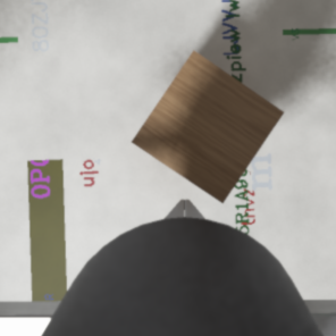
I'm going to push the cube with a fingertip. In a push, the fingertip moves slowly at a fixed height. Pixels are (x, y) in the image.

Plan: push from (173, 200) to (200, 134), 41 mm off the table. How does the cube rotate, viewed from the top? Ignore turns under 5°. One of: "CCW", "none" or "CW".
none
